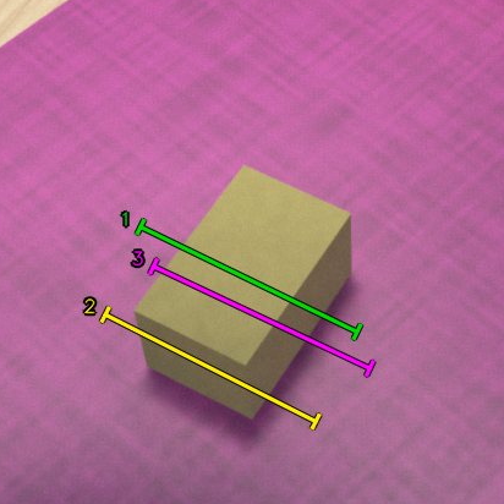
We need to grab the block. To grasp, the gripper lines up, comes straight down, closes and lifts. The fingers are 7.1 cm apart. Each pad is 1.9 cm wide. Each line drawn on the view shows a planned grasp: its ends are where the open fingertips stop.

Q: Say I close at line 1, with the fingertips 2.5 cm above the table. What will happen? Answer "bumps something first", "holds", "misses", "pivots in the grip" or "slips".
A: holds
